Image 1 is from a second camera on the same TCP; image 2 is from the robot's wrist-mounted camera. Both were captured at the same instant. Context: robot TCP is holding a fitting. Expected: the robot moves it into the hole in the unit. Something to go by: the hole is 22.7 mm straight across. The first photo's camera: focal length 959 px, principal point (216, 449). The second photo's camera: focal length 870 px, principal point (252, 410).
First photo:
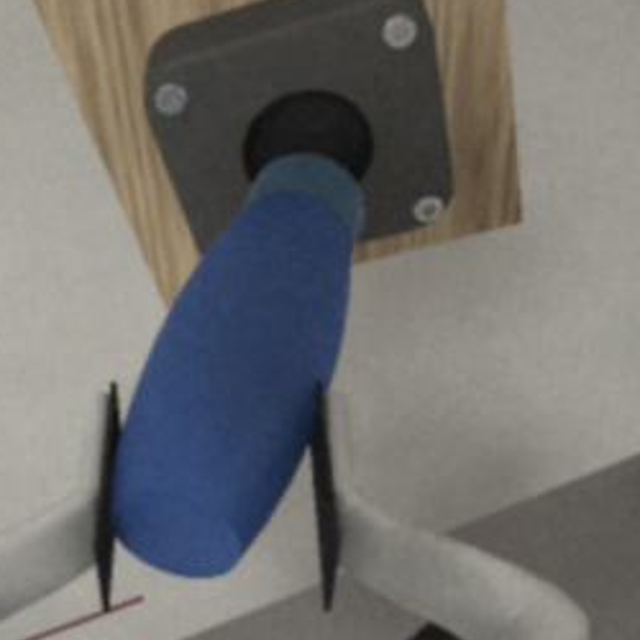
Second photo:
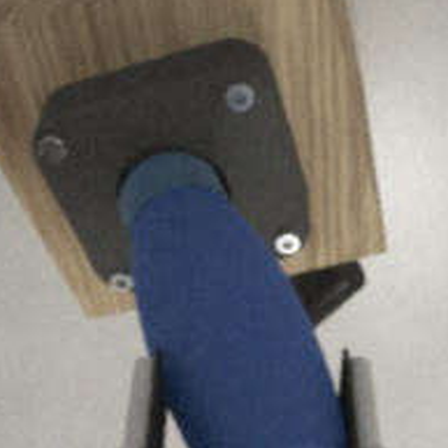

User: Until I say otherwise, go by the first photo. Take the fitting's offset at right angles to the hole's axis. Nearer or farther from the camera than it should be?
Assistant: farther
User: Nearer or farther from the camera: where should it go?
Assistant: nearer
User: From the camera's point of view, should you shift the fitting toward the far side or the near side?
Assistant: The near side
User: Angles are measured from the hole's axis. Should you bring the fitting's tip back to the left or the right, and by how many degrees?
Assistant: The left, 17°
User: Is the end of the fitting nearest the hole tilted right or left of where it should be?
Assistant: right
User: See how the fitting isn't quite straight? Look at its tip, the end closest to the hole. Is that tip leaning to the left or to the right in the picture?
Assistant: Right
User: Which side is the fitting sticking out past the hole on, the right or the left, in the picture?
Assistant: left
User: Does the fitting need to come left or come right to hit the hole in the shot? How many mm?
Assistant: Right, 1 mm
